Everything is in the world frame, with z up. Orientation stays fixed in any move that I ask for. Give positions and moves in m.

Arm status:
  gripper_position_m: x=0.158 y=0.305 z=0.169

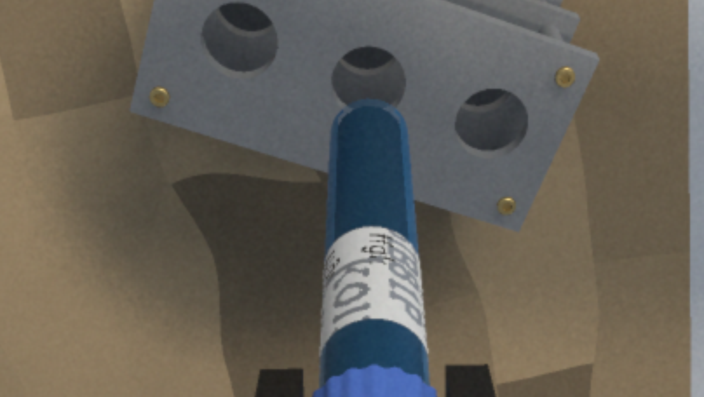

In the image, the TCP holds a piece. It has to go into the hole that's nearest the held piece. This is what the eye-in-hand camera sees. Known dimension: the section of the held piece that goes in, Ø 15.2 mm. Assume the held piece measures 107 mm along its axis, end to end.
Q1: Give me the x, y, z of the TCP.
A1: x=0.158 y=0.305 z=0.169
